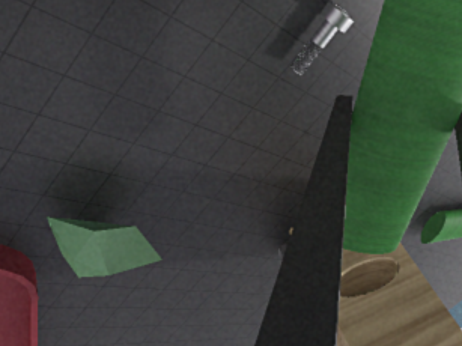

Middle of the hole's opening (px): (366, 276)
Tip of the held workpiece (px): (357, 239)
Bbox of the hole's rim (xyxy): [334, 258, 397, 295]
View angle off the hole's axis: 30 degrees
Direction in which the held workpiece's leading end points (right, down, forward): [-0.18, 0.74, 0.65]
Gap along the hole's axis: 42.4 mm
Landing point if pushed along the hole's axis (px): (348, 289)
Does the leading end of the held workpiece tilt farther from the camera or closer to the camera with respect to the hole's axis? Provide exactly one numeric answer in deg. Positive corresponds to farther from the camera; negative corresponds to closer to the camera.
-6
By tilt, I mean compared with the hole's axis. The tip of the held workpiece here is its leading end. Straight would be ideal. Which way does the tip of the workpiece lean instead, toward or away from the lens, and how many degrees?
Toward the lens, 6°
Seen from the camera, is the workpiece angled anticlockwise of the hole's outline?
No
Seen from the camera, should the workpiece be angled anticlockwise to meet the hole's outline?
Yes
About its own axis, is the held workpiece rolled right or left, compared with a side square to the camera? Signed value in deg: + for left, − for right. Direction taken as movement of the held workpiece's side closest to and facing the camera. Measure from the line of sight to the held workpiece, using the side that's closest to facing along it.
-15
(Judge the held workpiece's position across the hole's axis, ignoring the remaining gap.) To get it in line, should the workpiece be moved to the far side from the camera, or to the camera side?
To the far side from the camera, 8.9 mm.
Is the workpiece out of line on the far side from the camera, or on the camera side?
On the camera side, 8.9 mm.
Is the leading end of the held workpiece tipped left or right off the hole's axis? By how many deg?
Left, 6 degrees
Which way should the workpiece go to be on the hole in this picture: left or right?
right
